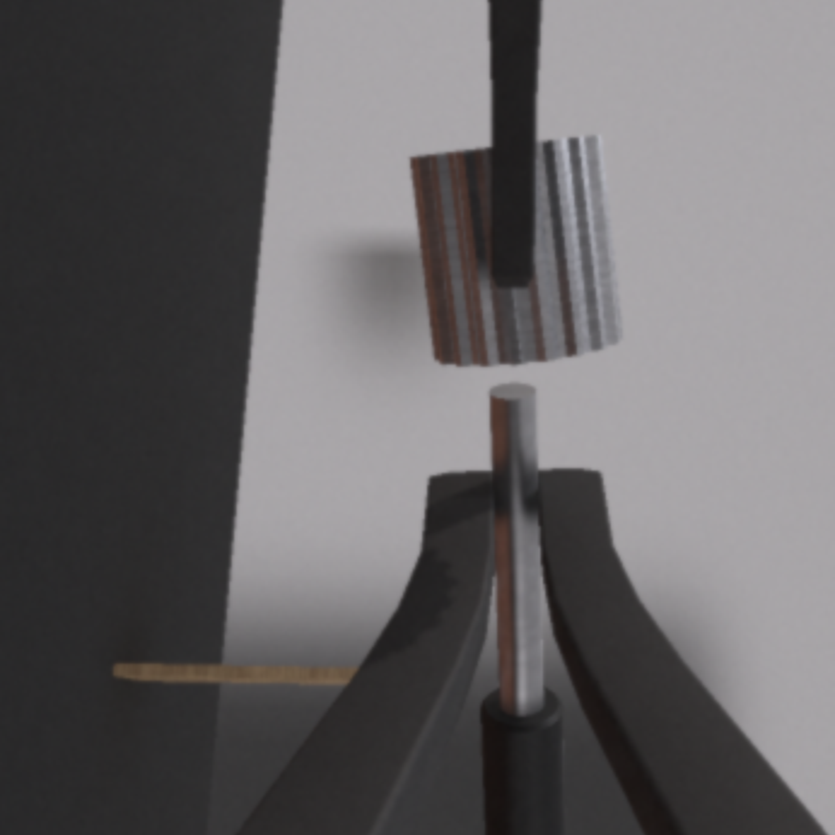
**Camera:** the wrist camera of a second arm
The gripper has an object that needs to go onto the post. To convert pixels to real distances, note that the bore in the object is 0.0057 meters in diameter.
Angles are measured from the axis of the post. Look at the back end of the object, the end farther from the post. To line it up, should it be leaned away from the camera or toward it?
Toward it
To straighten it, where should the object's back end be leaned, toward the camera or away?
It should be leaned toward the camera.
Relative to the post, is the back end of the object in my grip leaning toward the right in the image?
No
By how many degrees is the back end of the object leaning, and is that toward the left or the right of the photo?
5.0°, toward the left.
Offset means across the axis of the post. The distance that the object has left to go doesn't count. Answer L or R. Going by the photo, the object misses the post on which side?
R
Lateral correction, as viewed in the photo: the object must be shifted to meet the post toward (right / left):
Left
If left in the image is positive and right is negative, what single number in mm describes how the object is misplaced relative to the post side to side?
-1.9 mm
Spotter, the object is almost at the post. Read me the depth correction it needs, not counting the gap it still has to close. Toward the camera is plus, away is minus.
-8.7 mm
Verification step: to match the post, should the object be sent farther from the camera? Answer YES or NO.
YES
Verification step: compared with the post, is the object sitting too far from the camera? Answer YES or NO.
NO
